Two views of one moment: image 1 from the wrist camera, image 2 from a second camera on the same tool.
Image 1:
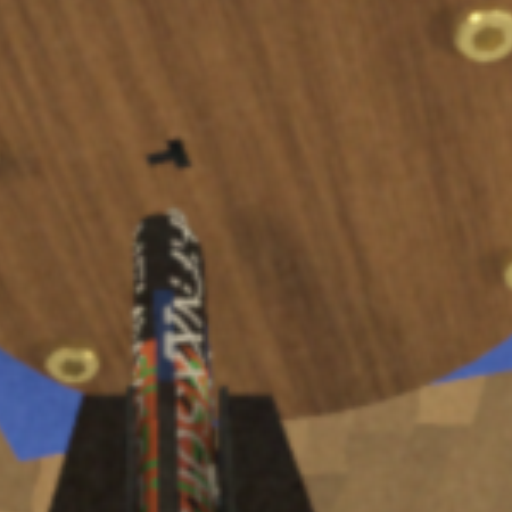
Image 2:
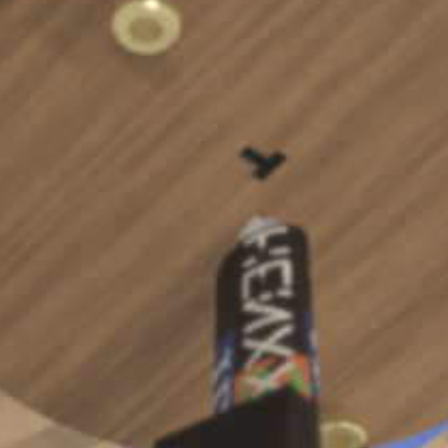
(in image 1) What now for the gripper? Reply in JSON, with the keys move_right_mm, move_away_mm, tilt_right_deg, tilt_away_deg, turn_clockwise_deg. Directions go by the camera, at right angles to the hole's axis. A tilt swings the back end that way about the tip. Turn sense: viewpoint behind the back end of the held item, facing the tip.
{"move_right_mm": 0.0, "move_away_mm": 0.0, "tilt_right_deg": 0, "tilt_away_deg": 0, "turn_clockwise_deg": 0}
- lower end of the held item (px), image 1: [168, 215]
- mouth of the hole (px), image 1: [166, 156]
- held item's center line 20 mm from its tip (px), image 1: [173, 375]
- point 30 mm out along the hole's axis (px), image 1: [173, 383]
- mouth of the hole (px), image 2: [259, 160]
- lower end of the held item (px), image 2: [260, 222]
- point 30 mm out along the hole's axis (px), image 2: [264, 396]
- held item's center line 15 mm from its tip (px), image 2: [263, 341]
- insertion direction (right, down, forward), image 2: [0.00, -0.53, 0.85]
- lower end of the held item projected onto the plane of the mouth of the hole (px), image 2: [259, 160]
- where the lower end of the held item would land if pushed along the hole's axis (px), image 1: [166, 156]
